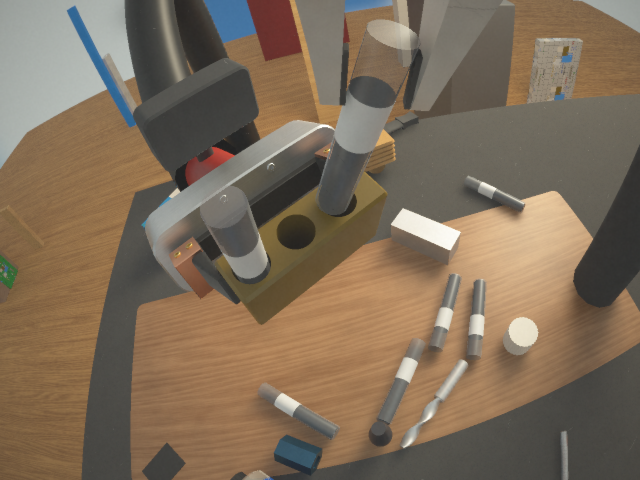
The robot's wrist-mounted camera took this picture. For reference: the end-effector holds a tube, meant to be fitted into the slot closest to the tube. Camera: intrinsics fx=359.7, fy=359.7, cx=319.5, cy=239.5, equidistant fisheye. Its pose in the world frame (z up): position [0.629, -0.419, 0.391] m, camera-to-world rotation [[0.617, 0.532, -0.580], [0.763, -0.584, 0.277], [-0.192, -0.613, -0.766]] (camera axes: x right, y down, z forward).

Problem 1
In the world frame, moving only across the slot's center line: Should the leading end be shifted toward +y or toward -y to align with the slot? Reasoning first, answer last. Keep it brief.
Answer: Move to the right ≈ 2.9 mm, along [0.67, 0.71, -0.20]
Move away from the viewer ≈ 1.5 mm, along [-0.68, 0.70, 0.21]
y: 2.9 × 0.71 + 1.5 × 0.7 = 3.1 mm
Answer: +y
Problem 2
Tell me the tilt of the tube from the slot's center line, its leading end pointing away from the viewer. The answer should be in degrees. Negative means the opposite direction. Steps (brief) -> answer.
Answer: If it were straight, the tube would be seen about 32° from end-on
It's seen about 34° from end-on
Its tail end leans 34 - 32 = 2° away from the viewer, so its leading end points toward the viewer
Answer: -2
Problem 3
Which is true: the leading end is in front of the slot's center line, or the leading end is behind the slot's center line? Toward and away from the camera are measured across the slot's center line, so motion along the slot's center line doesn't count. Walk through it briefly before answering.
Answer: Leading end at x=331, y=201, slot at x=338, y=200
Gap along the axis ≈ 1.4 mm
Pushed straight in, it lands at x=331, y=203
Its miss has a component of 2.8 px toward the viewer
Scale that way ≈ 1.8 px/mm
Offset = 2.8 / 1.8 = 1.6 mm
Answer: in front
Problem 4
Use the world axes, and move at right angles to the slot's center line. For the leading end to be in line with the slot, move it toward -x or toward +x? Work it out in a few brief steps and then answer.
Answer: Move to the right ≈ 2.9 mm, along [0.67, 0.71, -0.20]
Move away from the viewer ≈ 1.5 mm, along [-0.68, 0.70, 0.21]
x: 2.9 × 0.67 + 1.5 × -0.68 = 0.9 mm
Answer: +x
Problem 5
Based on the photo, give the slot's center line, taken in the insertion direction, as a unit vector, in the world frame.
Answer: [-0.29, 0.00, -0.96]
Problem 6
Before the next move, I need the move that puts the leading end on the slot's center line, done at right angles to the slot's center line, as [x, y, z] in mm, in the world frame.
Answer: [0.9, 3.2, -0.3]
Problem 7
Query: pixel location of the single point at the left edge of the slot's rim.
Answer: x=319, y=199
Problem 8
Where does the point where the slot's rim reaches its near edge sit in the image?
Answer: x=337, y=217
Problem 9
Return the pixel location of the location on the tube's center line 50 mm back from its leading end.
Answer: x=358, y=128
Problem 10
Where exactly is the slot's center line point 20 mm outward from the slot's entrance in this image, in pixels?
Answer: x=339, y=175
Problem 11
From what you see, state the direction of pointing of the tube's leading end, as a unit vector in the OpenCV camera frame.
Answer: [-0.17, 0.43, 0.89]
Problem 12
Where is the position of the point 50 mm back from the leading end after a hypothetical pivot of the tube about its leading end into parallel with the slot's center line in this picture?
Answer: x=335, y=127
